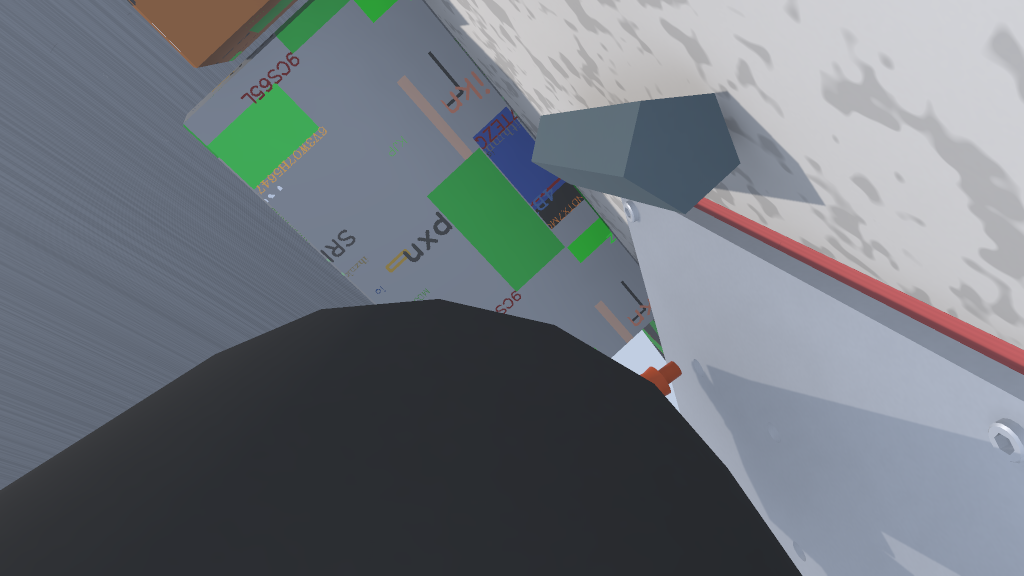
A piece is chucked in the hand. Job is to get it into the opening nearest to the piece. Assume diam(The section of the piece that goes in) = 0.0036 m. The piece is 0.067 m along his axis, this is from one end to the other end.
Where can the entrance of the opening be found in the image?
(698, 367)
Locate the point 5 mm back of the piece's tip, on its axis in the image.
(657, 381)
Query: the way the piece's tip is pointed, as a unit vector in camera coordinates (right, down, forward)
[0.81, -0.55, 0.21]
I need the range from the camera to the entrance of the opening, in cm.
17.2 cm
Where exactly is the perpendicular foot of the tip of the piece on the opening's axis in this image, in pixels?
(684, 374)
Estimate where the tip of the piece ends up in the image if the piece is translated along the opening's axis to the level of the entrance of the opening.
(690, 361)
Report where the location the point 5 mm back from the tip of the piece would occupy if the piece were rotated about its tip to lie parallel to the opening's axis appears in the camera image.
(655, 377)
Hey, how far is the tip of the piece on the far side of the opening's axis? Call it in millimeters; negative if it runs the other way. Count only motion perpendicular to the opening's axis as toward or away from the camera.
3
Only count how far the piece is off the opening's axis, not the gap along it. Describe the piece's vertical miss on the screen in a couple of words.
Too far up
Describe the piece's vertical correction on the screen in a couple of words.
Move it down
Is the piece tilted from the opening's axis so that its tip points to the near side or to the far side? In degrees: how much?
2 degrees to the far side
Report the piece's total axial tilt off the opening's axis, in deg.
11
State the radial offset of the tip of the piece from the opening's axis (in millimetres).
3
